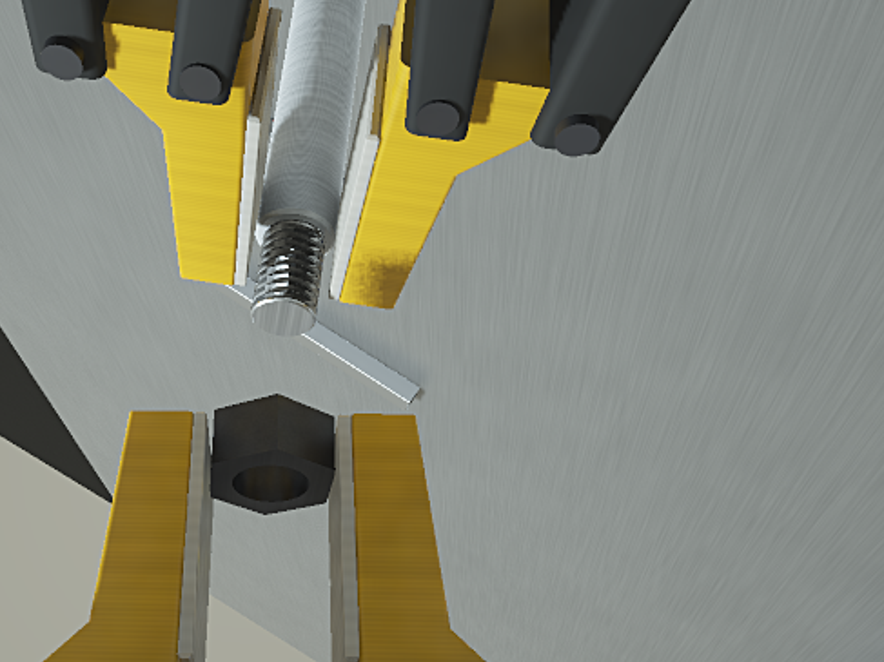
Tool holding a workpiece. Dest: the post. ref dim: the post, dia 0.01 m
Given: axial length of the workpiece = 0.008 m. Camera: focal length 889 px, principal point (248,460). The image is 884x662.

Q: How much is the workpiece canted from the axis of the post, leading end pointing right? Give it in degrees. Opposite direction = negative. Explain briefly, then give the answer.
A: Leading end at (271,429)
10 mm back along its center line: (270,494)
If it were straight, that would be at (261,496)
The difference has a component of 8.3 px right
At about 7.58 px/mm, that's 8.3 / 7.58 = 1.1 mm
Its back end leans asin(1.1 / 10) = 6° that way, so its leading end points left
So: -6
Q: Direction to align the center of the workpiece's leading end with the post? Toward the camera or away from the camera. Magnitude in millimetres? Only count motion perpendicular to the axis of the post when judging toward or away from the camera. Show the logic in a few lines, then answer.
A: Leading end at (271,429), post at (282,319)
Gap along the axis ≈ 19.3 mm
Pushed straight on, it lands at (288,313)
Its miss has a component of 7.2 px toward the camera
Scale that way ≈ 3.86 px/mm
Offset = 7.2 / 3.86 = 1.9 mm
So: 1.9 mm away
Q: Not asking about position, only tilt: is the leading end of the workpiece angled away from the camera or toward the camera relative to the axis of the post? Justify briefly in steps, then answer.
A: If it were straight, the workpiece would be seen about 63° from end-on
It's seen about 58° from end-on
Its back end leans 63 - 58 = 5° toward the camera, so its leading end points away from the camera
So: away
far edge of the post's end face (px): (280,336)
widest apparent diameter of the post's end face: 64 px
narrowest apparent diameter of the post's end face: 36 px
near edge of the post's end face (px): (285,300)
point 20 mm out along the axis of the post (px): (264,439)
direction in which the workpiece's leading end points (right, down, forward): [0.03, -0.87, 0.50]
